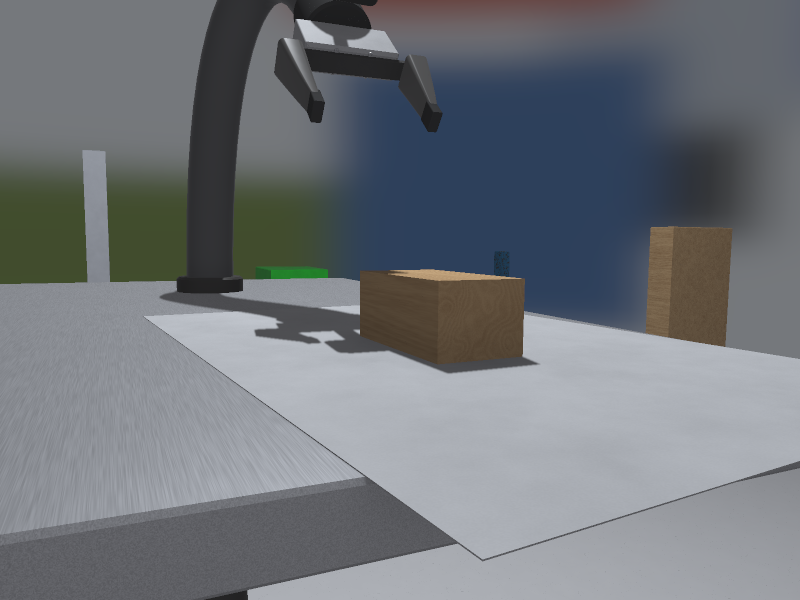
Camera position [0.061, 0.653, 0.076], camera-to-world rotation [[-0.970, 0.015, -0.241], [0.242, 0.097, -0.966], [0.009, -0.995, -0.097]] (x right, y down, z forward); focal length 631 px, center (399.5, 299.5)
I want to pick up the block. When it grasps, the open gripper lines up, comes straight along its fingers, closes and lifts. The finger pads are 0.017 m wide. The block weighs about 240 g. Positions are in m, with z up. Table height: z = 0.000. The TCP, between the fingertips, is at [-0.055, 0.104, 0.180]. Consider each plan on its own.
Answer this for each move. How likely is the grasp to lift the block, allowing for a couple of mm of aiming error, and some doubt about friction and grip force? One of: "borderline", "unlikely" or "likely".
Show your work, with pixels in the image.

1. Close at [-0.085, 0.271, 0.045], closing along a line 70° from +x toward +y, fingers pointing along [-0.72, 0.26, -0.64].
Open fingertips: [478, 292] and [474, 281]
Their height above the table: 0.045 m
Way in: a finger hits the block at [445, 273].
Answer: unlikely

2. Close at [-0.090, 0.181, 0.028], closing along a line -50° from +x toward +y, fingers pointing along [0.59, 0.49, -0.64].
Open fingertips: [390, 295] and [497, 303]
Their height above the table: 0.028 m
Way in: clear.
The fingers overlap it by 0.022 m from their tips.
They meet a corner or a slope.
That's too steep for friction to hold.
Answer: unlikely

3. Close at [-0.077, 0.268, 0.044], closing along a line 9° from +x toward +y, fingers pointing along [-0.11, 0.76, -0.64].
Open fingertips: [391, 289] and [527, 286]
Their height above the table: 0.044 m
Way in: clear.
The fingers overlap it by 0.020 m from their tips.
Width at the pads: 0.064 m
Once gripped, the pads press on it head-on.
Weight: about 240 g
Center of mass: [434, 310]
The pads can hold that.
Answer: likely

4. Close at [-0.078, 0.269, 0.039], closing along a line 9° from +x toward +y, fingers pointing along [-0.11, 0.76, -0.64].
Open fingertips: [393, 298] and [529, 294]
Their height above the table: 0.039 m
Way in: clear.
The fingers overlap it by 0.029 m from their tips.
Width at the pads: 0.064 m
Once gripped, the pads press on it head-on.
Weight: about 240 g
Center of mass: [434, 310]
The pads can hold that.
Answer: likely

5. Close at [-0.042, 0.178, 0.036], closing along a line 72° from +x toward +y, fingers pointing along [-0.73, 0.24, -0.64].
Open fingertips: [373, 296] and [387, 285]
Their height above the table: 0.036 m
Way in: clear.
The fingers overlap it by 0.021 m from their tips.
They meet a corner or a slope.
That's too steep for friction to hold.
Answer: unlikely
